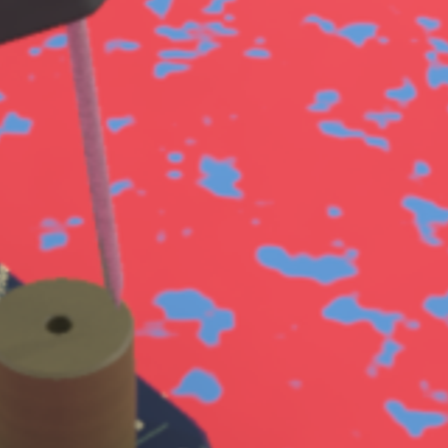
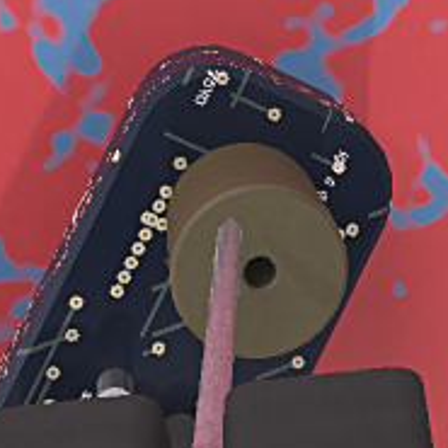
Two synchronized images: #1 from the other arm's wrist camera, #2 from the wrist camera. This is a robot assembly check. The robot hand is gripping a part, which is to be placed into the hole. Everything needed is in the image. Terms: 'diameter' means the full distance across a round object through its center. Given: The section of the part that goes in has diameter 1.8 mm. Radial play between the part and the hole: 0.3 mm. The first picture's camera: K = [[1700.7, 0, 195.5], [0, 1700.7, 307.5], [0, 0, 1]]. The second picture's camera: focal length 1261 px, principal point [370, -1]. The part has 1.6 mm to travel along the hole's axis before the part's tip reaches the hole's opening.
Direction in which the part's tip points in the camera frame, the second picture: [-0.07, -0.25, 0.97]
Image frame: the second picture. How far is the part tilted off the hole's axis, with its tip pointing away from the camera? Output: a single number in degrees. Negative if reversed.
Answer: -8
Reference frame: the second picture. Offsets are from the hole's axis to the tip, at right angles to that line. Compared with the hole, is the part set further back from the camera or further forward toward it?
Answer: Further forward
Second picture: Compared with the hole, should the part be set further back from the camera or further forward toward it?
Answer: Further back
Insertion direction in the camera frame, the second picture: [-0.18, -0.09, 0.98]
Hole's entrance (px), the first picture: [58, 323]
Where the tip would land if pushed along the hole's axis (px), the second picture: [230, 212]
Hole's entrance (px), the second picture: [260, 273]
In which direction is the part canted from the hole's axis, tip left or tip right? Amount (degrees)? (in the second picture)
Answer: 8° right
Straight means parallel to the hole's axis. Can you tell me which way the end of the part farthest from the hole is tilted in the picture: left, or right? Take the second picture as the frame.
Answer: Left
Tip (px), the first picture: [117, 308]
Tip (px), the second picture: [231, 218]
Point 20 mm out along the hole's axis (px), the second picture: [289, 369]
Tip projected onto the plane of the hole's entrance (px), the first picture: [117, 321]
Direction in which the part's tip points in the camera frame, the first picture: [0.10, 0.85, 0.53]
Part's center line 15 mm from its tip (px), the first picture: [95, 161]
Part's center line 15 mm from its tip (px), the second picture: [222, 316]
